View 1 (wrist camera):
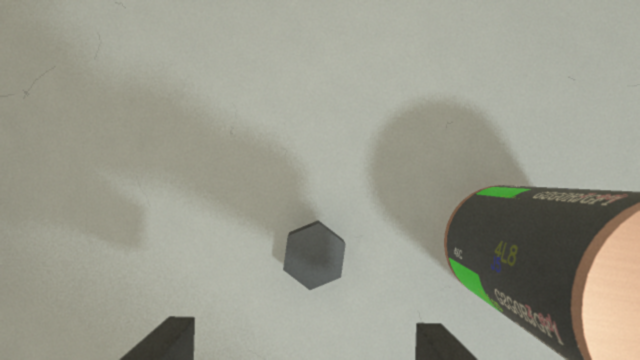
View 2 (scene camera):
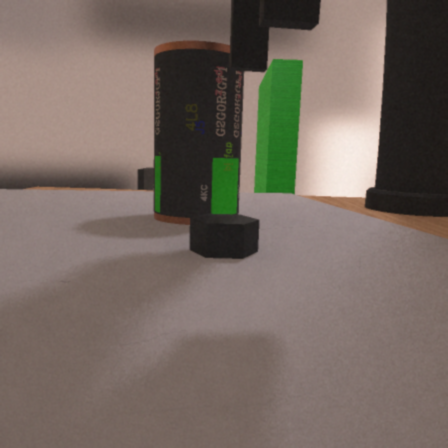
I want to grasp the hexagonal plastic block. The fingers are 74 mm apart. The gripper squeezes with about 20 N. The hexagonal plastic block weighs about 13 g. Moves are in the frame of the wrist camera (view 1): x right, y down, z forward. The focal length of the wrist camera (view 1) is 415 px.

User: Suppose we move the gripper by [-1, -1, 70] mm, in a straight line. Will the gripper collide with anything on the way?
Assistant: No.

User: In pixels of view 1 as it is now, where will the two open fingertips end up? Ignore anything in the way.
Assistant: [233, 290] and [380, 294]

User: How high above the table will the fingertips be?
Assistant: 28 mm

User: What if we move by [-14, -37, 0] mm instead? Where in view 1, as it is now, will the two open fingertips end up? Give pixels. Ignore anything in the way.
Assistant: [153, 237] and [374, 244]

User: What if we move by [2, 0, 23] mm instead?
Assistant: [216, 324] and [406, 329]

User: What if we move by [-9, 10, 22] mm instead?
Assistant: [187, 351] and [377, 355]

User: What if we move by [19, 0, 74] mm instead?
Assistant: [274, 289] and [418, 293]
